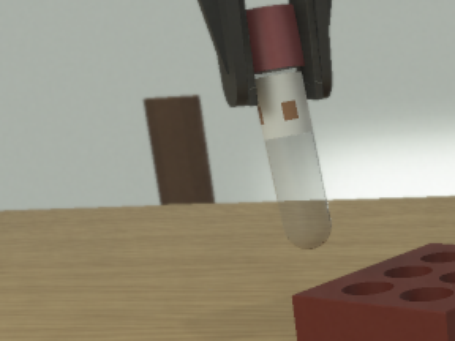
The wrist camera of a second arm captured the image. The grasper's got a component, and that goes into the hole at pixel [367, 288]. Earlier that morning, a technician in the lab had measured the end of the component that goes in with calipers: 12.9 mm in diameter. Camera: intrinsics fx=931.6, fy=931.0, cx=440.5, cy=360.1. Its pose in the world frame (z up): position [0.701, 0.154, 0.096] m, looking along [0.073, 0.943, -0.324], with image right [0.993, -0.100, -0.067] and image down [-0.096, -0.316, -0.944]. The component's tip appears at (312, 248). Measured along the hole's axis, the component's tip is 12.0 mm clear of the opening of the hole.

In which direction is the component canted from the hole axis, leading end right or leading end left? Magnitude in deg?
right, 5 degrees

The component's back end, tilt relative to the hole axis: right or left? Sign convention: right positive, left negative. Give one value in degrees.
-5

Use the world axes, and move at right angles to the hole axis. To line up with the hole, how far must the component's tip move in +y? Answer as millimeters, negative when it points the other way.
-1

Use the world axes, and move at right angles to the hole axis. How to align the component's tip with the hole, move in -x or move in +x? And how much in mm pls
+x, 14 mm

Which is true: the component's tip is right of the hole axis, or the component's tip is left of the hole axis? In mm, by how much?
left, 14 mm

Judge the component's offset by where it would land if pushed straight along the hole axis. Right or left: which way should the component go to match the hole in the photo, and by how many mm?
Right, 14 mm

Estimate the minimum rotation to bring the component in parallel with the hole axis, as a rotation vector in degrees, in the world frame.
[3, 5, 0]

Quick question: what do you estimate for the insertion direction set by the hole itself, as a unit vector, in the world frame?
[0.00, 0.00, -1.00]
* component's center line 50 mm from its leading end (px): (272, 57)
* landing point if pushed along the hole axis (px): (317, 291)
